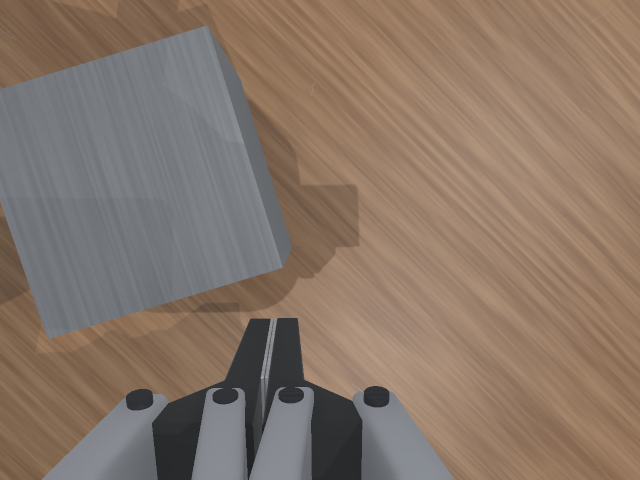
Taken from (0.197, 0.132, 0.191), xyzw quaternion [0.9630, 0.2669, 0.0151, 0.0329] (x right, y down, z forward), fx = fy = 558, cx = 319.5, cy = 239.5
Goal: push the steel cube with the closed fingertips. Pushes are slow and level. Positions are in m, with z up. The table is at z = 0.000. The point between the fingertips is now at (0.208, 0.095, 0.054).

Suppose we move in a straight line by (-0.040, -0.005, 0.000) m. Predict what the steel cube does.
It slides, and turns clockwise by about 20° (seen from above).

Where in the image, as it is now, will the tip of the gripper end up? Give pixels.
(123, 281)

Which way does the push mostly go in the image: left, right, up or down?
left

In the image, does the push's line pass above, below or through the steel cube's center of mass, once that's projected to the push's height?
Below it

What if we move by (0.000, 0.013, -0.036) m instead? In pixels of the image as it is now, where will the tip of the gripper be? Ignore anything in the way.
(304, 280)

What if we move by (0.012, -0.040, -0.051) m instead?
(255, 421)

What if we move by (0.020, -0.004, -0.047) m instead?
(329, 349)

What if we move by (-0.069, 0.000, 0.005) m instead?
(20, 204)
